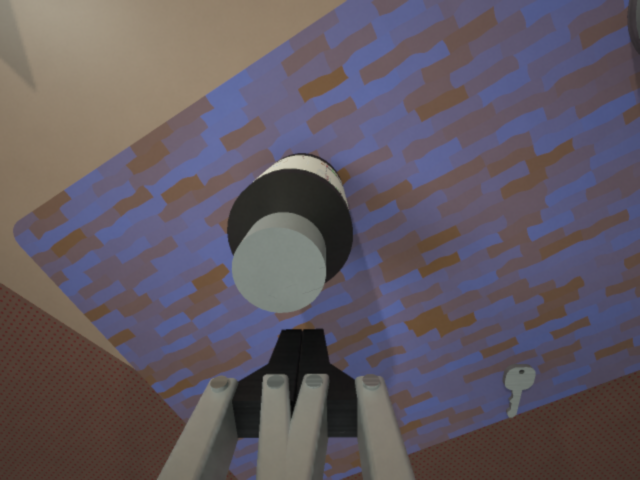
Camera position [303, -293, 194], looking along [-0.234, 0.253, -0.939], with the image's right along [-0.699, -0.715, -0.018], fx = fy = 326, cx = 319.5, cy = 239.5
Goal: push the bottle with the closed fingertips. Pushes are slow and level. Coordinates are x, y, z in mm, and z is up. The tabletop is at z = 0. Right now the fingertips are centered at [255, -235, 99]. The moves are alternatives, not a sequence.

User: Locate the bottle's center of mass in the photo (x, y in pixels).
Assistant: [296, 215]

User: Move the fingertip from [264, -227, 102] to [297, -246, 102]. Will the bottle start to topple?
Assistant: Yes

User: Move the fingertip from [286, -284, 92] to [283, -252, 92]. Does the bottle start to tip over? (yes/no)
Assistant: yes
